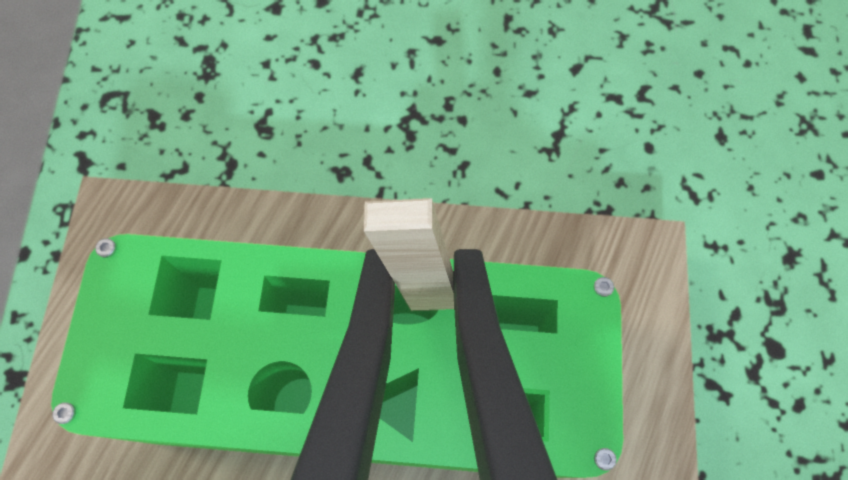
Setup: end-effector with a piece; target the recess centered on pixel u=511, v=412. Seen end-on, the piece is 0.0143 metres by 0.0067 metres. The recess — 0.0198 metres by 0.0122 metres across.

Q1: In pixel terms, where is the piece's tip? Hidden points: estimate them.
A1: (435, 299)
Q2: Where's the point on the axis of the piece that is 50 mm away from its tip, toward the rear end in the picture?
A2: (411, 245)
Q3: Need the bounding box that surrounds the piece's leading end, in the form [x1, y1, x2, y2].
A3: [414, 290, 455, 308]
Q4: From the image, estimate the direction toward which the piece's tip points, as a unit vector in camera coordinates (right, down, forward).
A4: [0.13, 0.34, 0.93]
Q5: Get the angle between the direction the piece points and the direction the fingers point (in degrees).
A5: 54°
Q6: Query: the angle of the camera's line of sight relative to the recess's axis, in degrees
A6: 9°
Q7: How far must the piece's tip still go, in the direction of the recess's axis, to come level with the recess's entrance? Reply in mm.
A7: Unclear from nearly end-on: roughly 0 to 22 mm. A side view would help.
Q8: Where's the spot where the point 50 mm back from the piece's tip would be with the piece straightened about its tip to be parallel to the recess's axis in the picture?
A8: (438, 246)
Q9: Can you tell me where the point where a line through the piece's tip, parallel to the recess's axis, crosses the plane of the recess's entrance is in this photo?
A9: (434, 302)
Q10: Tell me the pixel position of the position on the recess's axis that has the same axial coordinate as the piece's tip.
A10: (513, 411)
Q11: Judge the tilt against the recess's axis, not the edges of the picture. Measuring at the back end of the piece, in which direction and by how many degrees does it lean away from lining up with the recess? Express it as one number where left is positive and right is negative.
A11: +7°
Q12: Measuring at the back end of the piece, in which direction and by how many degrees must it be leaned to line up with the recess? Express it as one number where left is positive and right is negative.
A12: -7°
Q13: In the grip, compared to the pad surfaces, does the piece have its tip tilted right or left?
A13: right
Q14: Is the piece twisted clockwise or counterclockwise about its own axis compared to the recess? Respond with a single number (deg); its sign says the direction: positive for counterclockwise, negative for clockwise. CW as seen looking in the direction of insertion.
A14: 5
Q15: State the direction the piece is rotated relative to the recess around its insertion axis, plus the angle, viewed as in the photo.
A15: counterclockwise, 5°
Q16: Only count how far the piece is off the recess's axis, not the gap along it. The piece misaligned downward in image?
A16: No
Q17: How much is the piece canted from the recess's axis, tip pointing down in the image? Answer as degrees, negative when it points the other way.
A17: 0
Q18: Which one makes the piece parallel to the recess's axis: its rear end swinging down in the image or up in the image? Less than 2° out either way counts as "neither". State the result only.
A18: neither
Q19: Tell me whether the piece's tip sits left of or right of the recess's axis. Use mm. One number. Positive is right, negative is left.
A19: -22.3
